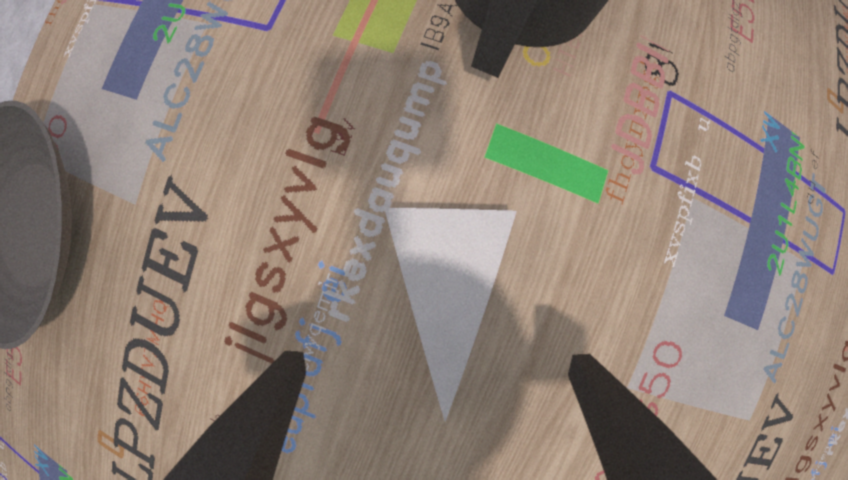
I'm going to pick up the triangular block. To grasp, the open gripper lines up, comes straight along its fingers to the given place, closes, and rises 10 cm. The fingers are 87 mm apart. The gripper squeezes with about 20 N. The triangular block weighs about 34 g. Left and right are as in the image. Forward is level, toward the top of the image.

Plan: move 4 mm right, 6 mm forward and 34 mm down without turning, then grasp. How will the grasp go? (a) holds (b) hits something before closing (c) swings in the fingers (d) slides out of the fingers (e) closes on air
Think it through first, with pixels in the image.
Open fingertips: (337, 323) and (554, 326)
Their height above the table: 16 mm
Way in: clear.
The fingers overlap it by 2 mm from their tips.
They meet a corner or a slope.
That's too steep for friction to hold.
Answer: d
